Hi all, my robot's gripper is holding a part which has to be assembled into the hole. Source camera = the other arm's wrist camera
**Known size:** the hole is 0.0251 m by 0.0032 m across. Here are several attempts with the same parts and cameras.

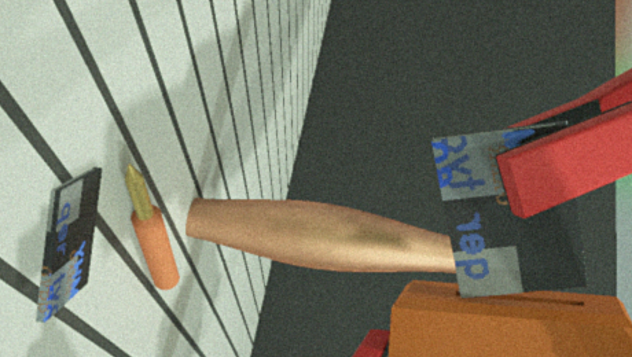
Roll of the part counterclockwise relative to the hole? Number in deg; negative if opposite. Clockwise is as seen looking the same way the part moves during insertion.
-2
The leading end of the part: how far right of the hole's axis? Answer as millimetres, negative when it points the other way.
+0.7
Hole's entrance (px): [519, 298]
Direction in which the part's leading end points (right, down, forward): [0.15, 0.94, 0.29]

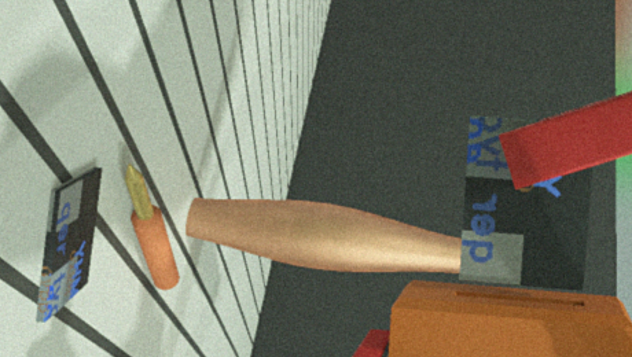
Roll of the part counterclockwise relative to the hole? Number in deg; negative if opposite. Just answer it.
0
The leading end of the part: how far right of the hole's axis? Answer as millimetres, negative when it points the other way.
0.0
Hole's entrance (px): [519, 298]
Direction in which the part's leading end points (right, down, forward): [-0.07, 1.00, 0.04]

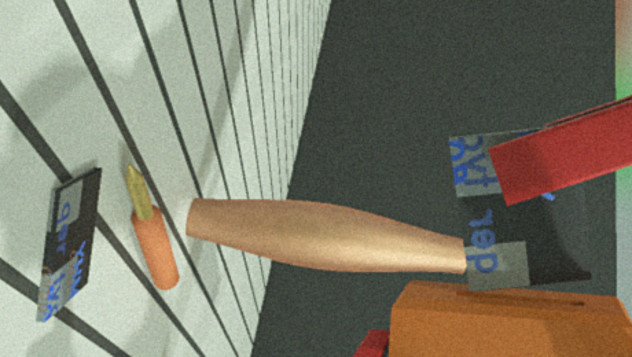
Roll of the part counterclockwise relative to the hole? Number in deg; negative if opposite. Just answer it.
+3
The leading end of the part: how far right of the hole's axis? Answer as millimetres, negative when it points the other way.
+1.9
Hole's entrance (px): [519, 298]
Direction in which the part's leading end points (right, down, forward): [0.11, 0.95, 0.30]

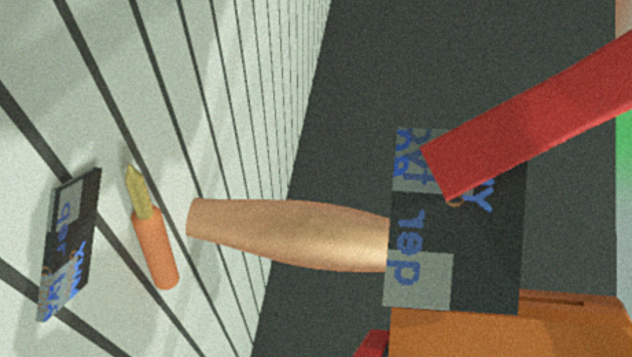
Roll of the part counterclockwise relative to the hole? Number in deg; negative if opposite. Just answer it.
0
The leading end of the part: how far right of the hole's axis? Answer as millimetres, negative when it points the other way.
-12.7
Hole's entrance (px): [519, 298]
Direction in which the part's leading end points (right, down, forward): [-0.07, 0.99, -0.13]

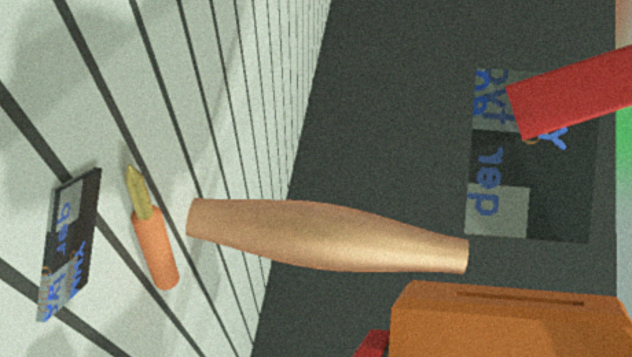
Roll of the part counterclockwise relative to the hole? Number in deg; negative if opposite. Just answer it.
0
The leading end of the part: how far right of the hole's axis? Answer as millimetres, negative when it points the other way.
+0.4
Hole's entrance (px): [519, 298]
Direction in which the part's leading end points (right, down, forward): [-0.08, 1.00, 0.04]

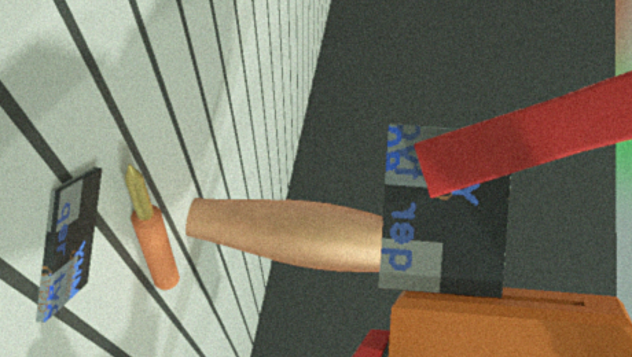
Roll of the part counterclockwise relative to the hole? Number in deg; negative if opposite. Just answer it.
0
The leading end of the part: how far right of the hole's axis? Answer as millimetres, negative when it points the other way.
-15.4
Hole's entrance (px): [519, 298]
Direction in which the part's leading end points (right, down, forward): [-0.07, 1.00, 0.04]

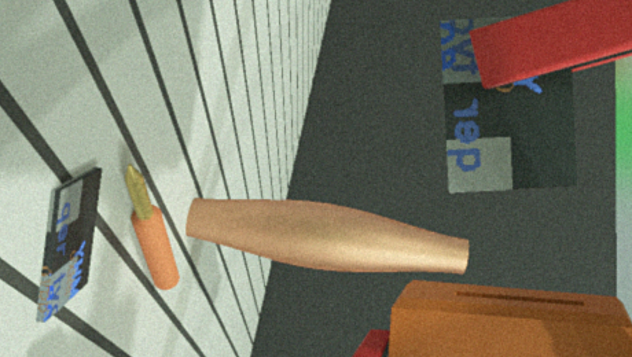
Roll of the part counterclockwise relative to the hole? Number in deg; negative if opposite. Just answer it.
+4
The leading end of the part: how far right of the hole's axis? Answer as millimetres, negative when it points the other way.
-2.8
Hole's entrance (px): [519, 298]
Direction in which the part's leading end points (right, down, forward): [0.05, 1.00, 0.04]
